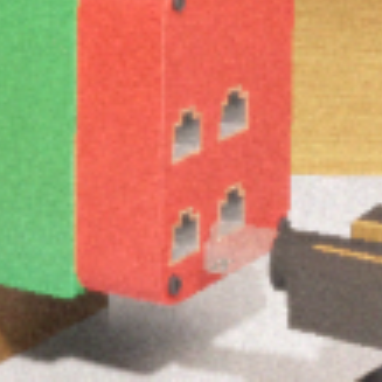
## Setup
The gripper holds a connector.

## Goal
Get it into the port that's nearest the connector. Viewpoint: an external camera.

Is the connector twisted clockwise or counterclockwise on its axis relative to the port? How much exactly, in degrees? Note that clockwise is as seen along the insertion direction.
Can't tell exactly from this view: probably between 2 degrees clockwise and 29 degrees counterclockwise. A closer look or another angle would help.

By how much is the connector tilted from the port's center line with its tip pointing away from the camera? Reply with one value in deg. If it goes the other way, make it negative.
-7
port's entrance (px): x=185, y=238
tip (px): x=212, y=248
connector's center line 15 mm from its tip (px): x=278, y=258
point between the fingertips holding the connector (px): x=333, y=264
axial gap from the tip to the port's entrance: 6.8 mm
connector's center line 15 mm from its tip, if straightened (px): x=275, y=260
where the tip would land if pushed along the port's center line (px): x=184, y=242
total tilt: 7 degrees
